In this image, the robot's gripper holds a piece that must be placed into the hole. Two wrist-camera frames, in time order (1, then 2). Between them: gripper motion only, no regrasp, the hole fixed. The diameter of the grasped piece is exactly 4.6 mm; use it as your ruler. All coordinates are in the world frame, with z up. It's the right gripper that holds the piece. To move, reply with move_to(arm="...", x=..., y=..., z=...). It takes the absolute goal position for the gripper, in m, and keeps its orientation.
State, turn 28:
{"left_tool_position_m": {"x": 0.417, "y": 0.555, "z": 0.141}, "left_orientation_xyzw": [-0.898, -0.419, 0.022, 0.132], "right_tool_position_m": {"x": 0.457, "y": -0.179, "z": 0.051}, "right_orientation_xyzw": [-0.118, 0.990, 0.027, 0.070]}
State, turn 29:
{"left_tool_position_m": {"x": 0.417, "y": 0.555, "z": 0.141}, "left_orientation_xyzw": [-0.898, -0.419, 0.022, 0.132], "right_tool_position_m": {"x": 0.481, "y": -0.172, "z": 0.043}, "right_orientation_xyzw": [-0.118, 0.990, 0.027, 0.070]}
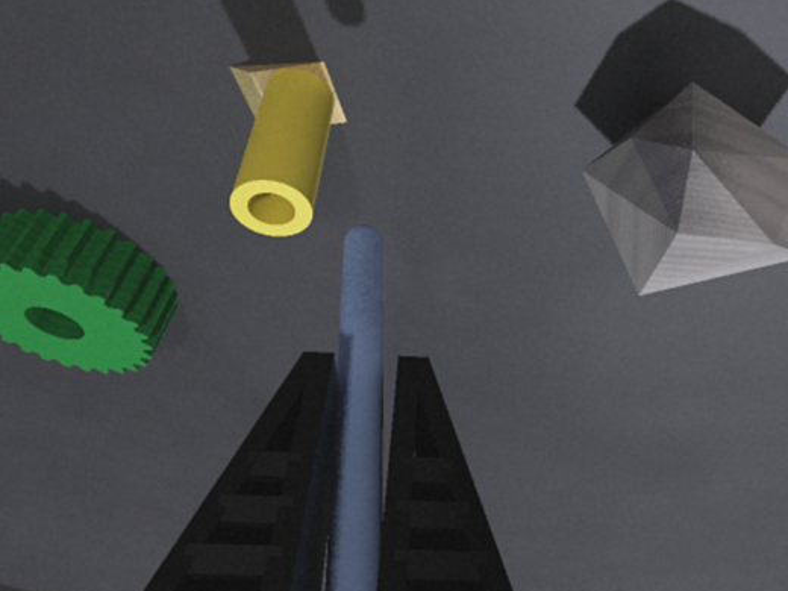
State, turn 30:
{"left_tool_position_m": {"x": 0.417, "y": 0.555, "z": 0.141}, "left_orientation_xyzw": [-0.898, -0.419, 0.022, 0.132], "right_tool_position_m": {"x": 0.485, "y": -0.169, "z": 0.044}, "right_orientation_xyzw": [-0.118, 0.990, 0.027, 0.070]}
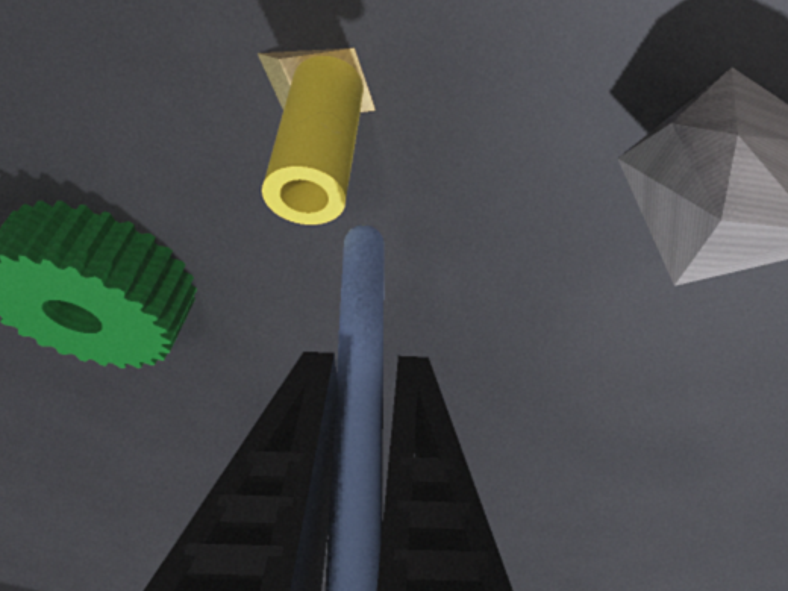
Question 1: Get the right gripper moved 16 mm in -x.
move_to(arm="right", x=0.469, y=-0.169, z=0.044)
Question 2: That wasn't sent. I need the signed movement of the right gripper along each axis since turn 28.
{"x": 0.028, "y": 0.010, "z": -0.007}
